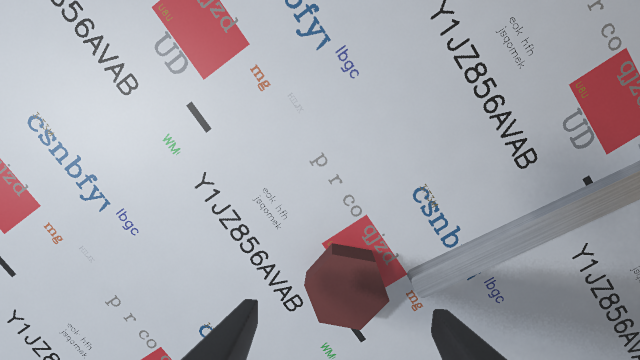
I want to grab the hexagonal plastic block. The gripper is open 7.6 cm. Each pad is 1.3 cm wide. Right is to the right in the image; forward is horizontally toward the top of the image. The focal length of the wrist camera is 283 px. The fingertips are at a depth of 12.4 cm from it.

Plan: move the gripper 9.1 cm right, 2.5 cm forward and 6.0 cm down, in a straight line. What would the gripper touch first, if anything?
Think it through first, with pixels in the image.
Path of the gripper's tip: (344, 316) to (485, 220)
Height above the table: 6.3 cm to 0.3 cm
After 10.0 cm, a finger hits the wrench at (537, 238).
Answer: The wrench

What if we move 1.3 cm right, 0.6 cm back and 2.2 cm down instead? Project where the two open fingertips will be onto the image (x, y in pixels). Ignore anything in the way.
(294, 295) and (442, 303)

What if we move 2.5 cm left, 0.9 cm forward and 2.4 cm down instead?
(222, 265) and (368, 272)

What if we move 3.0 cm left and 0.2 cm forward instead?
(190, 305) and (362, 314)

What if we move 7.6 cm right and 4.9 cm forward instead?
(441, 204) and (634, 212)

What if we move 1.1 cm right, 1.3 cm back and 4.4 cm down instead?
(295, 285) and (423, 292)

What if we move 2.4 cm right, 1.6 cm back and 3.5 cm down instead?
(316, 299) and (451, 306)
